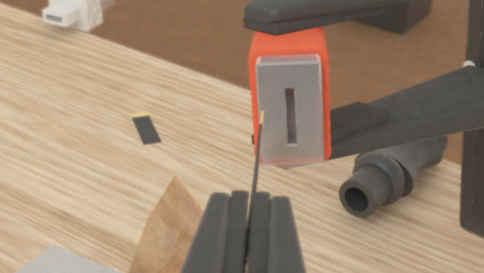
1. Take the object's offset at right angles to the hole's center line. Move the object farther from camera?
No
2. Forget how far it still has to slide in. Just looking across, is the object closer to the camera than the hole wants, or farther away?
farther away
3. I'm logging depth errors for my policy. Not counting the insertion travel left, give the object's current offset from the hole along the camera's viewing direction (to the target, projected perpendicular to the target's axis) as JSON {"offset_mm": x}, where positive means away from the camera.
{"offset_mm": 1.6}
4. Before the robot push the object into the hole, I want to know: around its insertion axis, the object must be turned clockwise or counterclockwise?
Counterclockwise
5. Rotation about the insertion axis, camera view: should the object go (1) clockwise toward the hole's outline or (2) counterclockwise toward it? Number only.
2
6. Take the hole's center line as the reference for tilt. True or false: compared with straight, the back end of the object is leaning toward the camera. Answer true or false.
false
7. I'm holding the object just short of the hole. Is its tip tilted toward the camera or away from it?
Toward the camera.
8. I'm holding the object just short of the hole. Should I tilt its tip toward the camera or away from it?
Away from the camera.
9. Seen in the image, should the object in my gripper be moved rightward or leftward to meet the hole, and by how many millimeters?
Rightward, 5.0 mm
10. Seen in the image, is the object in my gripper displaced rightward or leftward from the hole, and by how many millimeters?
Leftward, 5.0 mm
